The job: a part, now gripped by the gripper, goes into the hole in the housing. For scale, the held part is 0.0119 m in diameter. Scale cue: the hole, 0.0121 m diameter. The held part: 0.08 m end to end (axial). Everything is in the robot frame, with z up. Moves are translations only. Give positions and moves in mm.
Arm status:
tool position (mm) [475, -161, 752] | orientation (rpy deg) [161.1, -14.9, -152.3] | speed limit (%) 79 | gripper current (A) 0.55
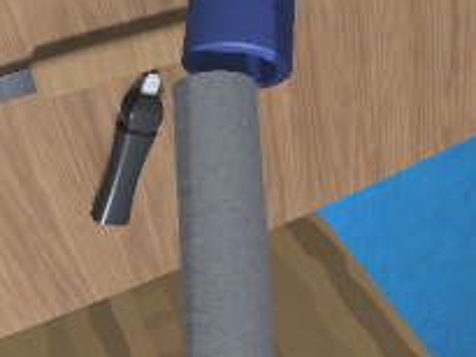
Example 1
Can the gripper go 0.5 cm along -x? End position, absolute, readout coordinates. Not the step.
[470, -161, 752]
